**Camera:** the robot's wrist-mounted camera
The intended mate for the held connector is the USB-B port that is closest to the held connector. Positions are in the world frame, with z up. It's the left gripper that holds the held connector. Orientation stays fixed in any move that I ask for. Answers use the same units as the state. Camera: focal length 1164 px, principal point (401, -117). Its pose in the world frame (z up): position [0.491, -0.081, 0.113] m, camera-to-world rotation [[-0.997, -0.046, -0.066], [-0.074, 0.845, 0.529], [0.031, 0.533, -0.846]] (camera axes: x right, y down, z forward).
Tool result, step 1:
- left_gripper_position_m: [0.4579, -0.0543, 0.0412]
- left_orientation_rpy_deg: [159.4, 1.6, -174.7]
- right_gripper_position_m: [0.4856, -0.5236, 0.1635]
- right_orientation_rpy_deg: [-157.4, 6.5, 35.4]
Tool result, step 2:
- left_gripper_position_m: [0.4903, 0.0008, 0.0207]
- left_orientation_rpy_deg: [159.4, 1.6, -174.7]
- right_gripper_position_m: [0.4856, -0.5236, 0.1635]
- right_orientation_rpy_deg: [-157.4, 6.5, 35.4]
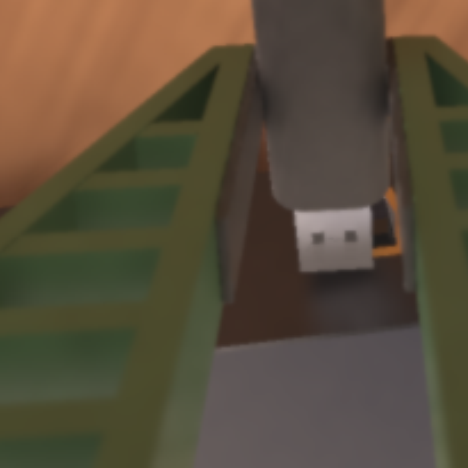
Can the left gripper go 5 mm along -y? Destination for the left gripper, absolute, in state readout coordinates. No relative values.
[0.4903, -0.0042, 0.0207]

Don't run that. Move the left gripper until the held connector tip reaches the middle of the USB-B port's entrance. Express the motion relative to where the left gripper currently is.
[-0.0027, 0.0011, -0.0040]
